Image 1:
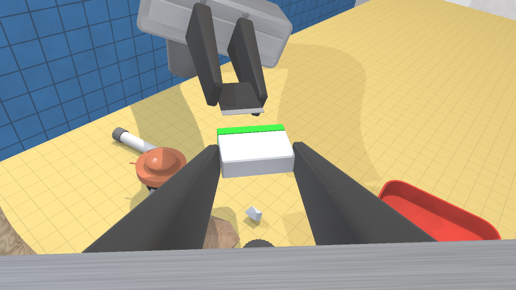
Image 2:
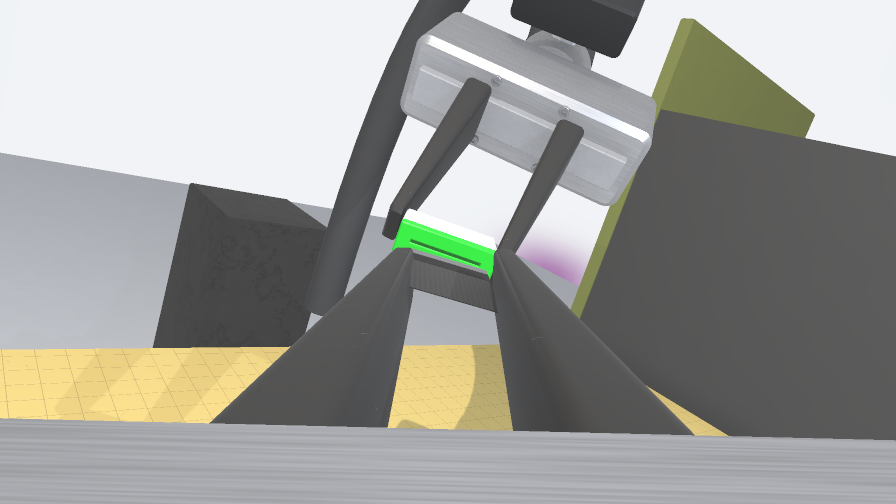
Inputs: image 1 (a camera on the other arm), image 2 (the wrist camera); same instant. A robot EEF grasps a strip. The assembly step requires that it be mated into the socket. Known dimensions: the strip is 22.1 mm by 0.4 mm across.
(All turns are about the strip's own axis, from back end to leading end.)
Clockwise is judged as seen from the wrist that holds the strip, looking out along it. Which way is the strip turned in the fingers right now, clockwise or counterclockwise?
Clockwise
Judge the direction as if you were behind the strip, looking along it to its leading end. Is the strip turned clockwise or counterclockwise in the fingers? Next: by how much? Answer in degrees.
Clockwise, 17°
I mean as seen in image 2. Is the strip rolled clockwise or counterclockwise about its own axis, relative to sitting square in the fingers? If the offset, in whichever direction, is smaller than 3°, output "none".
Clockwise
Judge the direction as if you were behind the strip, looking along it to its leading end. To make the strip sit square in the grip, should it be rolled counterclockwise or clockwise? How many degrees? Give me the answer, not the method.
Counterclockwise, 17°
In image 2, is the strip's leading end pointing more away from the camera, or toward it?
Away
